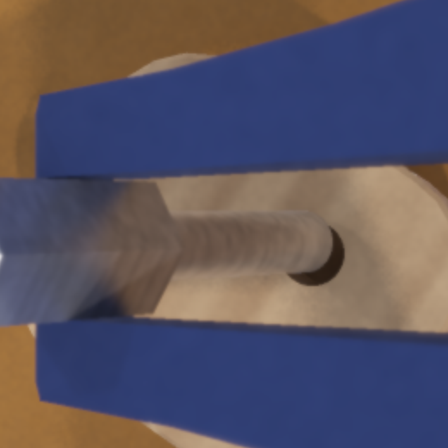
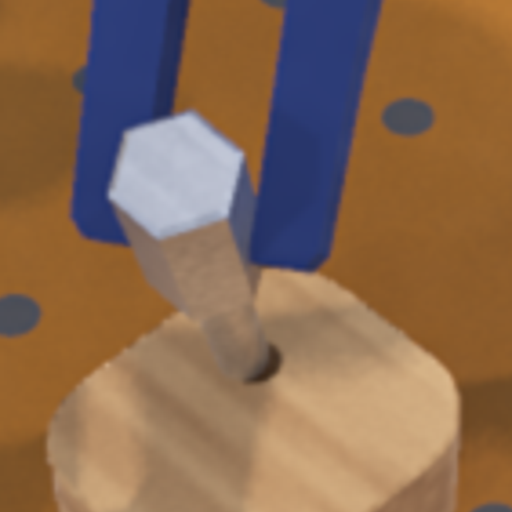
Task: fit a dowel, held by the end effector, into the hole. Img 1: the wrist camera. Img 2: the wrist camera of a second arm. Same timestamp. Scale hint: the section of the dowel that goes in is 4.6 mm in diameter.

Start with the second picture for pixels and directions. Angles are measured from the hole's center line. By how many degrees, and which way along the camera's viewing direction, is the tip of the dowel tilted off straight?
21° away from the camera
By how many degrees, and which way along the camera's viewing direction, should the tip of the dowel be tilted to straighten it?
21° toward the camera
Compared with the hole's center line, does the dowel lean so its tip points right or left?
right
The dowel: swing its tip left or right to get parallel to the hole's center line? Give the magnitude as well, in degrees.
left, 5 degrees
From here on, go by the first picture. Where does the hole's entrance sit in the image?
[311, 253]
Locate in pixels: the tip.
[305, 241]
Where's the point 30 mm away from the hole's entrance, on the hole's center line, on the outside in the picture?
[237, 254]
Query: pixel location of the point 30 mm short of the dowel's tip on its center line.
[55, 248]
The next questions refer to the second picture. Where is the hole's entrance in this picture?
[253, 361]
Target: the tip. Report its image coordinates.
[242, 355]
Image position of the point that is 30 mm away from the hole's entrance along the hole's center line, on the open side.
[236, 109]
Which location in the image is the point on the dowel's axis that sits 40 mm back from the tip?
[176, 177]
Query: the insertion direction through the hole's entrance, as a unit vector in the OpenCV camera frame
[0.04, 0.58, 0.82]
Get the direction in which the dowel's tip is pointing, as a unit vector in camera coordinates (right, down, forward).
[0.10, 0.23, 0.97]
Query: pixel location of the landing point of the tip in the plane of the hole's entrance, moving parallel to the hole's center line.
[243, 362]
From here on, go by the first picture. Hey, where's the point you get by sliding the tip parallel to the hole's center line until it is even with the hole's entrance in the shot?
[307, 241]
